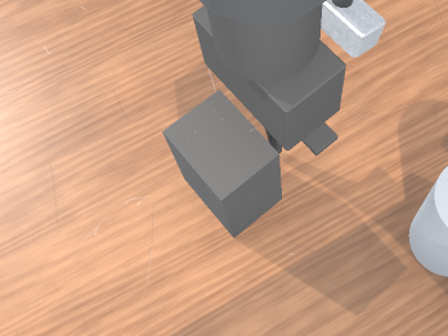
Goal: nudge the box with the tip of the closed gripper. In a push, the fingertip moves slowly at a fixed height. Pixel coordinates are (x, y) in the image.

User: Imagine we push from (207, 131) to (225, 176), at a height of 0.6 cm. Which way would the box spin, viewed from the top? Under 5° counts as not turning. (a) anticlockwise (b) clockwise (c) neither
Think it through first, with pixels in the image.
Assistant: In the image, it goes mostly down.
The center of mass is at (227, 168). Projected to the push's height, it's at (232, 186).
The push's line passes through the center of mass.
Pushing down, through the center of mass, slides it with almost no turn.
Answer: c
